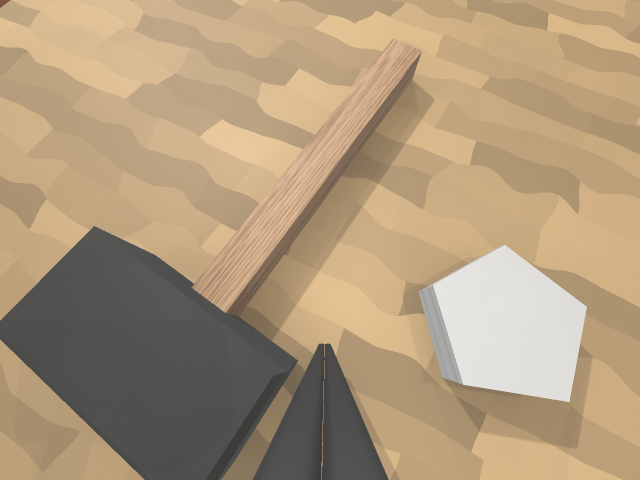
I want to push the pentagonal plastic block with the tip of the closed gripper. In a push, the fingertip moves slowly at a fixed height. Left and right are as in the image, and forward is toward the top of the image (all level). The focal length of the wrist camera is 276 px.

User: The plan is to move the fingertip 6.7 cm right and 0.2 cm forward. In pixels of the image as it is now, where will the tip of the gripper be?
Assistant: (464, 349)

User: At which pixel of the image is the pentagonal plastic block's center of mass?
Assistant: (496, 321)

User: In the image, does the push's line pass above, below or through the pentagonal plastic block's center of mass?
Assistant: Below it

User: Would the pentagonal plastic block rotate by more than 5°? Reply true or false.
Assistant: true
